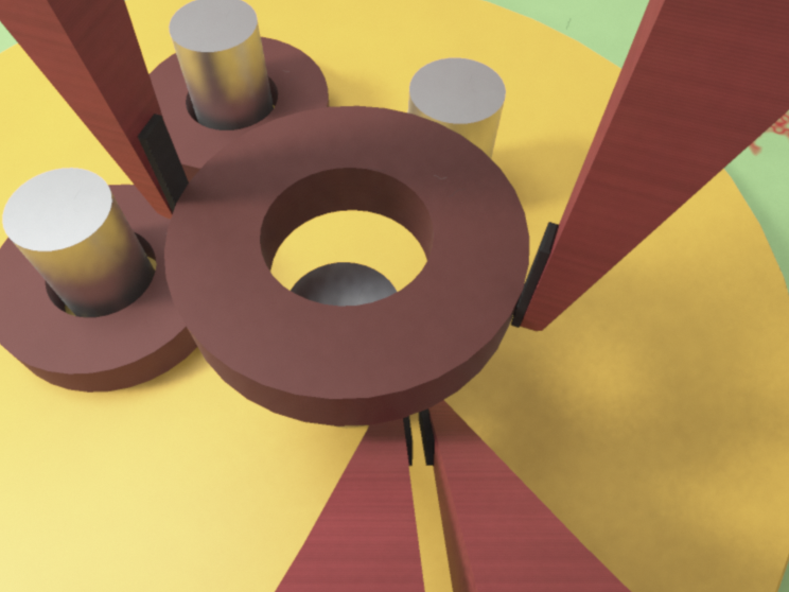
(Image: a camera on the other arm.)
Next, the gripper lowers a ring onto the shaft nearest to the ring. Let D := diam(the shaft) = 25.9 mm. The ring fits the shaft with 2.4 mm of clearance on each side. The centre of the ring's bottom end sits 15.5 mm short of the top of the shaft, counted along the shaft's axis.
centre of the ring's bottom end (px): (349, 271)
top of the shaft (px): (342, 310)
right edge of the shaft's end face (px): (401, 305)
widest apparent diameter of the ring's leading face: 332 px
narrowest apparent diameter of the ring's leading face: 273 px
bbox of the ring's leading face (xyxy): [185, 151, 515, 426]
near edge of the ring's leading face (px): (362, 426)
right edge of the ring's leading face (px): (512, 258)
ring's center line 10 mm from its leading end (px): (347, 239)
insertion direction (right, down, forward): [0.02, 0.46, 0.89]
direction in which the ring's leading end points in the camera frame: [0.02, 0.46, 0.89]
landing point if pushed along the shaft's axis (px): (352, 313)
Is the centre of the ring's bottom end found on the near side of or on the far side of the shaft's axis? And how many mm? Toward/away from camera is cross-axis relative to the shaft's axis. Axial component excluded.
near side, 1.0 mm
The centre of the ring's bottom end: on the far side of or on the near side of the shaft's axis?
near side
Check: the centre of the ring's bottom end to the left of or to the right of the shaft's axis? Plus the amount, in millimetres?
right, 2.0 mm
